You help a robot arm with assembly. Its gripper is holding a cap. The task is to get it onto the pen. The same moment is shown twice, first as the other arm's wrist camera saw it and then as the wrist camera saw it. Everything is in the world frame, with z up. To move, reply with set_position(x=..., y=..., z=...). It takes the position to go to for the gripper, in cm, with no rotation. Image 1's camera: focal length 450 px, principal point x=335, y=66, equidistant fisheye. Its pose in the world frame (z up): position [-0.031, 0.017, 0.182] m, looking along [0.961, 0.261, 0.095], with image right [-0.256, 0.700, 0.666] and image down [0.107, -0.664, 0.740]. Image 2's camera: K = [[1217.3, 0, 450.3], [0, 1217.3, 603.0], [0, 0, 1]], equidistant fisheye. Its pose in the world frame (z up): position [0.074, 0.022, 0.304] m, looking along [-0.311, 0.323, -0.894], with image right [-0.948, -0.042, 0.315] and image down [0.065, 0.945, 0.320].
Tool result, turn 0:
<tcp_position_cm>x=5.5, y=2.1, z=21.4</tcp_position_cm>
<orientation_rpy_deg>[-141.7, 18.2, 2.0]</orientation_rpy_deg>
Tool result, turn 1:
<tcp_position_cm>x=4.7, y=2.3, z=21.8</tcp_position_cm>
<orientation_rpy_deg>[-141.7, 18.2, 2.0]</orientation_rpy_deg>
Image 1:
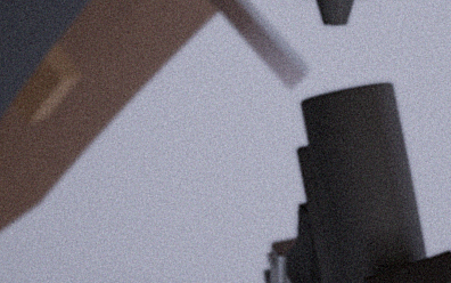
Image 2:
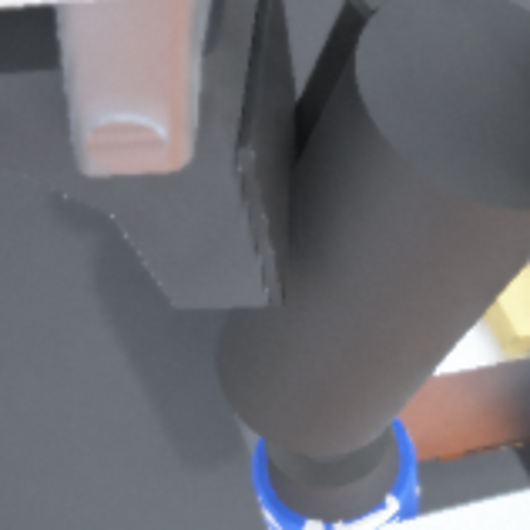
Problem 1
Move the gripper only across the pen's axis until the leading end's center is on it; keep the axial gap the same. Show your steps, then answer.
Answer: Now at x=4.7, y=2.3, z=21.8
Move by x=0.0, y=-0.2, z=-0.1
x: 4.7 + 0.0 = 4.7
y: 2.3 - 0.2 = 2.1
z: 21.8 - 0.1 = 21.7
=> set_position(x=4.7, y=2.1, z=21.7)
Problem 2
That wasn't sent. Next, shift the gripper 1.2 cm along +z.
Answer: set_position(x=4.7, y=2.3, z=23.0)
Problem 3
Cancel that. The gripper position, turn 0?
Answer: x=5.5, y=2.1, z=21.4
